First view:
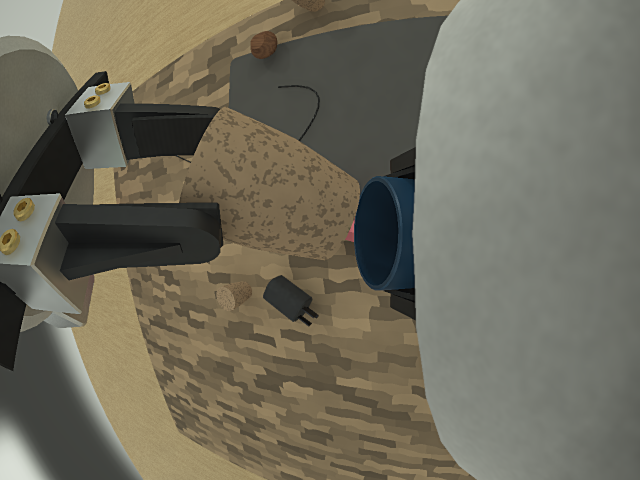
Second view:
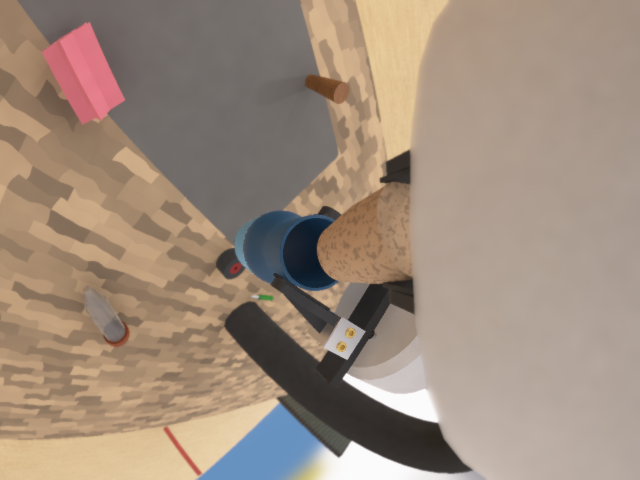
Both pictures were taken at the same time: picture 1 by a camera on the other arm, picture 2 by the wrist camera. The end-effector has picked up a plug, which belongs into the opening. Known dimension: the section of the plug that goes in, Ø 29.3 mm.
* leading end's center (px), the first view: (337, 219)
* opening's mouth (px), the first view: (373, 233)
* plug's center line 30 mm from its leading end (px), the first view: (228, 176)
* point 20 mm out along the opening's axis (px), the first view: (304, 232)
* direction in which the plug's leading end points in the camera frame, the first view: [0.90, 0.34, 0.27]
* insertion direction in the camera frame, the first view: [0.97, 0.01, 0.24]
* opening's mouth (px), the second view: (317, 253)
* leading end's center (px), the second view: (341, 253)
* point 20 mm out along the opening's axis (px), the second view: (336, 255)
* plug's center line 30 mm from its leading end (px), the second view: (396, 233)
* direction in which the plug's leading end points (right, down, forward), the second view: [-0.54, 0.26, 0.80]
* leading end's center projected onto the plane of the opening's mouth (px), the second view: (329, 251)
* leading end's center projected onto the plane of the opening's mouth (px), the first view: (379, 220)

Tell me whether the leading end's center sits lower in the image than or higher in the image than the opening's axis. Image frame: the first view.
higher

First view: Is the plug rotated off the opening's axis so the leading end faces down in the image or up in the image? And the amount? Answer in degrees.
down, 20 degrees

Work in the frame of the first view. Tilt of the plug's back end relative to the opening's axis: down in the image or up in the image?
up

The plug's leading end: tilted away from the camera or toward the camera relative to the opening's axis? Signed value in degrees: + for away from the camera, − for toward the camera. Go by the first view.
2

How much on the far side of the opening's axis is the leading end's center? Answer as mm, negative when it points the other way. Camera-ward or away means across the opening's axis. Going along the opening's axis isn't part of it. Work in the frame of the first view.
-4.3

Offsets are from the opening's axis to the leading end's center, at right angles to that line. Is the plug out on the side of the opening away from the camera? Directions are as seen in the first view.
No
